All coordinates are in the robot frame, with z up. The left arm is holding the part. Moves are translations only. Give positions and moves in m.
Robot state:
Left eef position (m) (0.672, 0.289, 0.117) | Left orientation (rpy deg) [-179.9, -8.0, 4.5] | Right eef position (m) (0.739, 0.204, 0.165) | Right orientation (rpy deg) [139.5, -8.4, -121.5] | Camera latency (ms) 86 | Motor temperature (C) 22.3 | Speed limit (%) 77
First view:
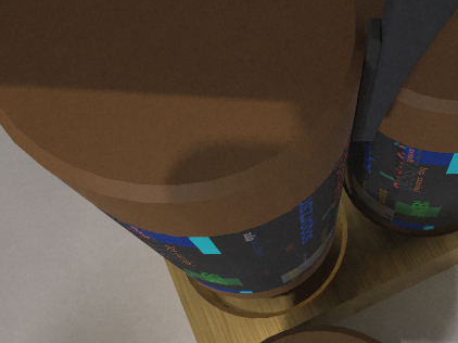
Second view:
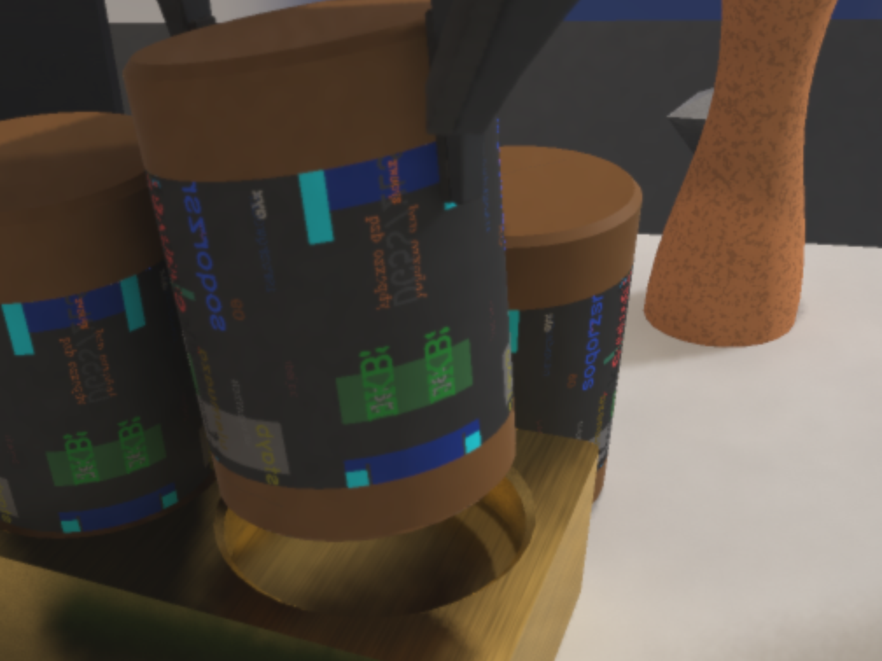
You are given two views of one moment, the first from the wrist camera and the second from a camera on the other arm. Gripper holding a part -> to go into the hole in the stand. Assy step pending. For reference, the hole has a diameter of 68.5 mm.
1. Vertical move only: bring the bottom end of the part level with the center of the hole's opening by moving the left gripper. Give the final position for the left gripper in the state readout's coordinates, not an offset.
(0.672, 0.289, 0.104)
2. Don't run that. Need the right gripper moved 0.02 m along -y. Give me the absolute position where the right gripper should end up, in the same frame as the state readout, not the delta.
(0.739, 0.184, 0.165)
